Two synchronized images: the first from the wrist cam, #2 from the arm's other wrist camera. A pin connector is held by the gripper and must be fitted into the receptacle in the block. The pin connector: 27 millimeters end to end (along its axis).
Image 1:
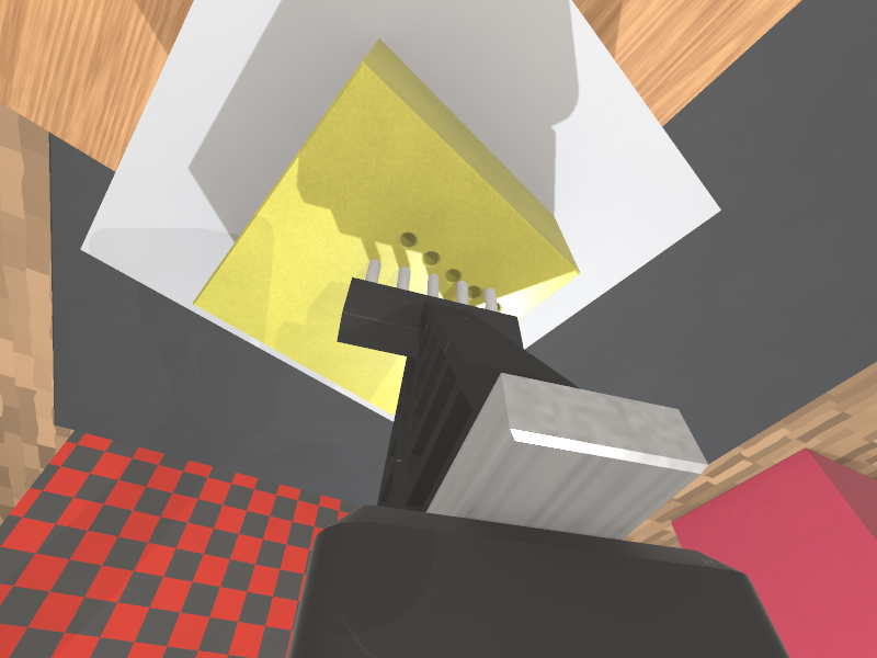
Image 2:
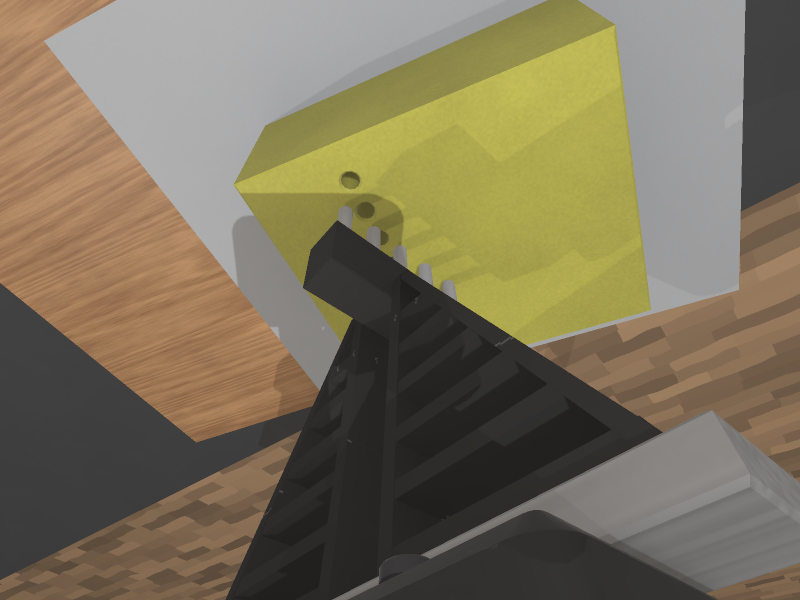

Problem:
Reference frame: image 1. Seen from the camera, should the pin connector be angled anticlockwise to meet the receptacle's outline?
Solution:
No
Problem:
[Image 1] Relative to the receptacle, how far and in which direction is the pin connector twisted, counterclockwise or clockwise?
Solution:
It's twisted 27° counterclockwise.
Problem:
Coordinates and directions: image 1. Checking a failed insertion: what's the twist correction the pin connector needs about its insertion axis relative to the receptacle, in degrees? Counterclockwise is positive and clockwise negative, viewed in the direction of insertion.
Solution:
-27°
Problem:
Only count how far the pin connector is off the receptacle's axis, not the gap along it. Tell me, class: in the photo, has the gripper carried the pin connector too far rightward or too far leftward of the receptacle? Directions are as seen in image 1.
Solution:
It has carried it too far leftward.
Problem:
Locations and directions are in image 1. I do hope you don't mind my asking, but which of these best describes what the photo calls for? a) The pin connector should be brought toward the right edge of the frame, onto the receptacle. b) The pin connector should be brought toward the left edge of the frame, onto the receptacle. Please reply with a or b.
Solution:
a
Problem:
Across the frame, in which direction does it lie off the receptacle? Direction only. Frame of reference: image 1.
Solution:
left
